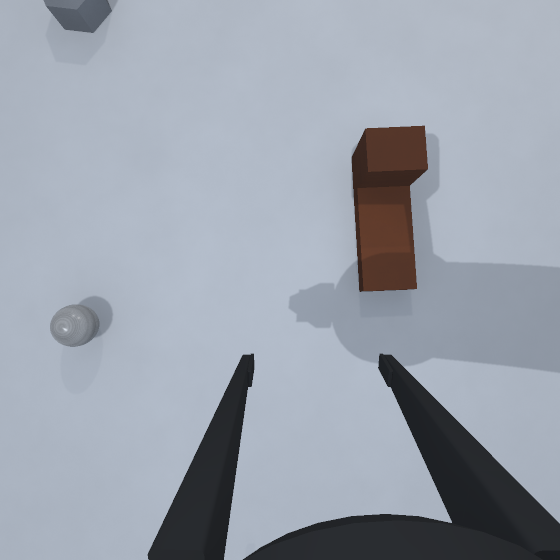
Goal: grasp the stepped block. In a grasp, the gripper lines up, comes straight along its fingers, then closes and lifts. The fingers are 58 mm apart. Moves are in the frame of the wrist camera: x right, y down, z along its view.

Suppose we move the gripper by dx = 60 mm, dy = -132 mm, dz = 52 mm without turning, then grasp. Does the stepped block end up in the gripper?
Yes.

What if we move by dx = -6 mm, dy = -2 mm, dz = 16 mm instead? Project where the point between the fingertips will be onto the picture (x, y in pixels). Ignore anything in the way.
[301, 350]

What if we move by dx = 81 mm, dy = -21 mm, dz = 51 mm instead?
[437, 307]

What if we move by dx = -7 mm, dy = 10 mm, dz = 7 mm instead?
[300, 377]
